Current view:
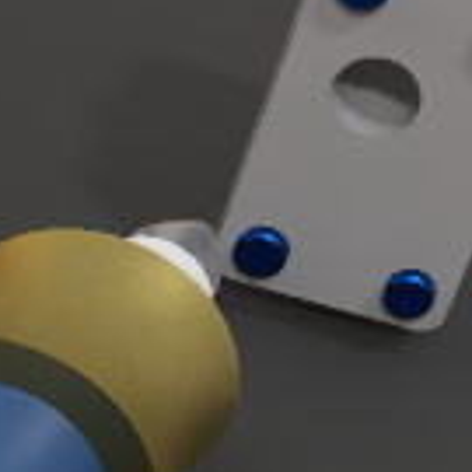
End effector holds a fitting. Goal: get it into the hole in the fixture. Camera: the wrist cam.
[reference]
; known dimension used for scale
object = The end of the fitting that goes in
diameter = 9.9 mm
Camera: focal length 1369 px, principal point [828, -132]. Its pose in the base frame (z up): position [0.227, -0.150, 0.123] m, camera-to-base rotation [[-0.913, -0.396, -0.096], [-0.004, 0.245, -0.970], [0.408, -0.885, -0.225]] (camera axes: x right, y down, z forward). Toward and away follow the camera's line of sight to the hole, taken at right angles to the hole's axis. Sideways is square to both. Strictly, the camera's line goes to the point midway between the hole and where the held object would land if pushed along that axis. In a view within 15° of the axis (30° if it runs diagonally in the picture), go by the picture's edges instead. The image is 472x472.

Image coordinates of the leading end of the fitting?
[195, 238]
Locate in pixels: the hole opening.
[375, 97]
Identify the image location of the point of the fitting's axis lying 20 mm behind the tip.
[94, 356]
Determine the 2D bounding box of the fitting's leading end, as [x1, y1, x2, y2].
[174, 219, 216, 257]
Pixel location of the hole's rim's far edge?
[358, 133]
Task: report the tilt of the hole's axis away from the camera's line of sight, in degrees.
28°
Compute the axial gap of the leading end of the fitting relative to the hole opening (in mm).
29.9 mm
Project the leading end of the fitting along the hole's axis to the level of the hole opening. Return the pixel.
[268, 103]
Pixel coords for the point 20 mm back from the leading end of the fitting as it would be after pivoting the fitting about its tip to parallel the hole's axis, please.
[127, 363]
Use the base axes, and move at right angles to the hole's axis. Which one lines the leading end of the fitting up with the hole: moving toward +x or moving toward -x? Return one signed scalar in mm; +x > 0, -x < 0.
-11.5
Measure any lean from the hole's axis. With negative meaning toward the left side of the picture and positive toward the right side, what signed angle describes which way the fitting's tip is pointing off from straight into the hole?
+8°
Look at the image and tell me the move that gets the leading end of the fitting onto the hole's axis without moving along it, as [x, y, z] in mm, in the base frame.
[-11.5, -1.8, 5.3]
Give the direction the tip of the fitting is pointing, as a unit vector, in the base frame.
[0.01, -1.00, 0.01]
